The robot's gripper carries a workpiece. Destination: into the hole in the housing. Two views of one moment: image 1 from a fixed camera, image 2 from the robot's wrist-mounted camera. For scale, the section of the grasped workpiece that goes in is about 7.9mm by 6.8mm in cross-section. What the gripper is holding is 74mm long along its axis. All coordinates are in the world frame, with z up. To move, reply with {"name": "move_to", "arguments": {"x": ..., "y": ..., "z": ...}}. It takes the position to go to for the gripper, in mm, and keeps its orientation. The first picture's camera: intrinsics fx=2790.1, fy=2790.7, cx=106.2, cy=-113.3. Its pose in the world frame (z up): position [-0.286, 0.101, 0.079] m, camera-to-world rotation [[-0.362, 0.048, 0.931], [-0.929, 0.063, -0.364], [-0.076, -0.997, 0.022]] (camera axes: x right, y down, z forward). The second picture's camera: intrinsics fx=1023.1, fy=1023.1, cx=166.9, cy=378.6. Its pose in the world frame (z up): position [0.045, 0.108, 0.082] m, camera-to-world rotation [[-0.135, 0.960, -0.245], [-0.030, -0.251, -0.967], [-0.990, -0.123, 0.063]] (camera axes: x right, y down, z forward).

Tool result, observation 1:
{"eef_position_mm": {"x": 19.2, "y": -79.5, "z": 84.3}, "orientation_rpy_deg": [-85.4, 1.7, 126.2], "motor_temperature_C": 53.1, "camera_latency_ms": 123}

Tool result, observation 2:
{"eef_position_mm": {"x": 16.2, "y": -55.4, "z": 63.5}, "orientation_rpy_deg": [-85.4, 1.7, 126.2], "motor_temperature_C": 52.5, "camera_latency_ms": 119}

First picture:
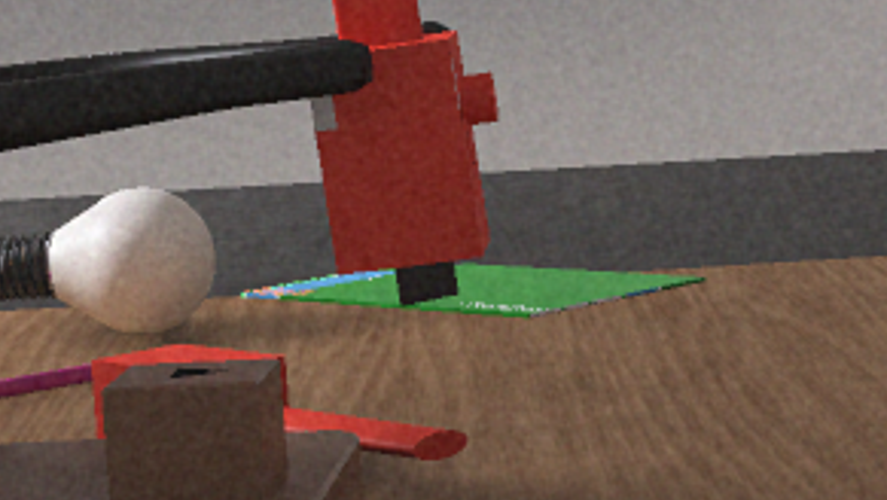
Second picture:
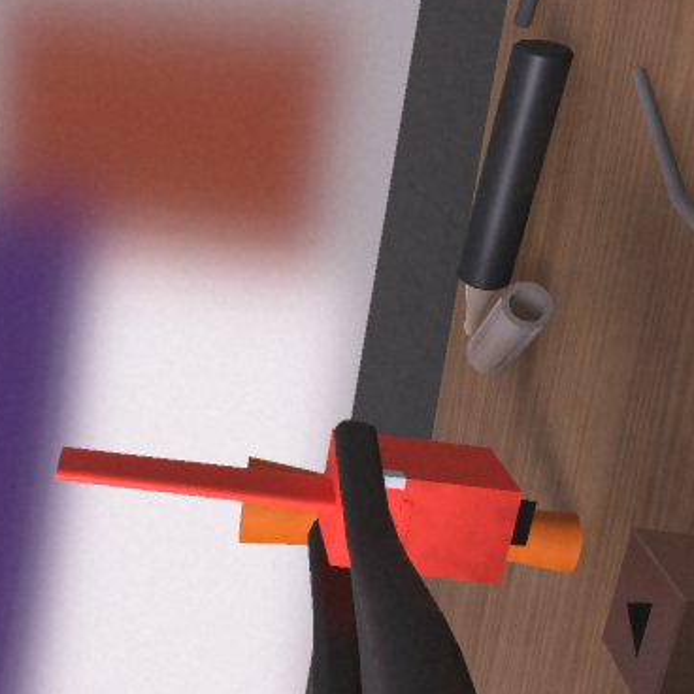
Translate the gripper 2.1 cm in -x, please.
{"name": "move_to", "arguments": {"x": -4.8, "y": -55.4, "z": 63.5}}
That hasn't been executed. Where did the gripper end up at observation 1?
{"x": 19.2, "y": -79.5, "z": 84.3}
